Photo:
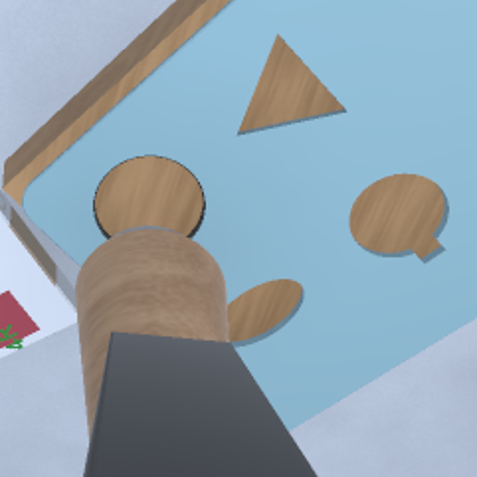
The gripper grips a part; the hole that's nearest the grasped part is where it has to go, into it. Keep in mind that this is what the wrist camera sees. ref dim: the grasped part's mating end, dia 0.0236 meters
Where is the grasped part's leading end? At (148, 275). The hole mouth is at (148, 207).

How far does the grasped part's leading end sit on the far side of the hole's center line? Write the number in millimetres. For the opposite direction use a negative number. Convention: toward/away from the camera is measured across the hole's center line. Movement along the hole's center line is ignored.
7.1

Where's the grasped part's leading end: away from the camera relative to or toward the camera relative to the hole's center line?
Away

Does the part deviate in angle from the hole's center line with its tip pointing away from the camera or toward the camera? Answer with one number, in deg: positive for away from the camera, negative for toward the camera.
0

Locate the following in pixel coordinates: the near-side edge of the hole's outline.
(144, 157)

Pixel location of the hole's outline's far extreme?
(152, 254)

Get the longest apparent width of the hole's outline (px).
109 px

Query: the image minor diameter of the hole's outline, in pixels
97 px

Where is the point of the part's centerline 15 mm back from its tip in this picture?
(151, 317)

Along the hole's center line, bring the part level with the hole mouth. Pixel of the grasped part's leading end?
(145, 236)

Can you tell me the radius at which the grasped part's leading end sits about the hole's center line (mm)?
7.2 mm
